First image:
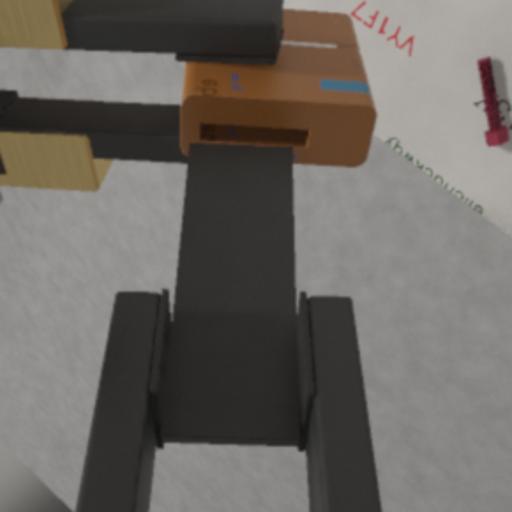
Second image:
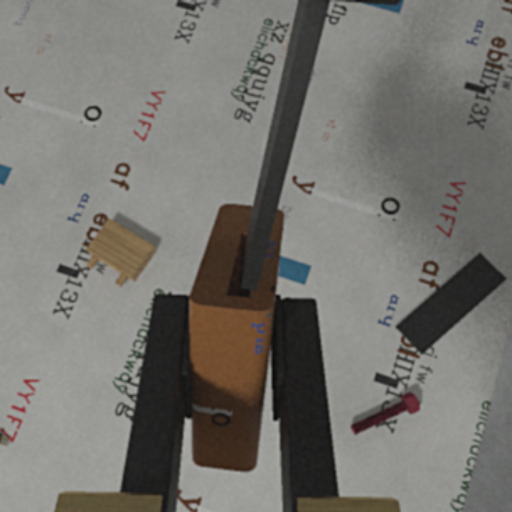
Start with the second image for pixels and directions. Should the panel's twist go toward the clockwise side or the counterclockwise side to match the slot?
clockwise
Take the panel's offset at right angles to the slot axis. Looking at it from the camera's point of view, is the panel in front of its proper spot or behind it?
front
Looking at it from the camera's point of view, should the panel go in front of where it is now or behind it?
behind
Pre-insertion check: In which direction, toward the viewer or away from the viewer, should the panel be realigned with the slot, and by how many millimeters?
Away from the viewer, 3.6 mm
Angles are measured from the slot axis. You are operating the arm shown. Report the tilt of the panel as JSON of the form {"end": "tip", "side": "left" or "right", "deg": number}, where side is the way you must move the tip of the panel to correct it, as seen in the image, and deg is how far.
{"end": "tip", "side": "right", "deg": 8}
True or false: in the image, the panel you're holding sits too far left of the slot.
False
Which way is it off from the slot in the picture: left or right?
Right
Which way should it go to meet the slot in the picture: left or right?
Left
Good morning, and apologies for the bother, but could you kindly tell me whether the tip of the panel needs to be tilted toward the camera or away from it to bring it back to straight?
Toward
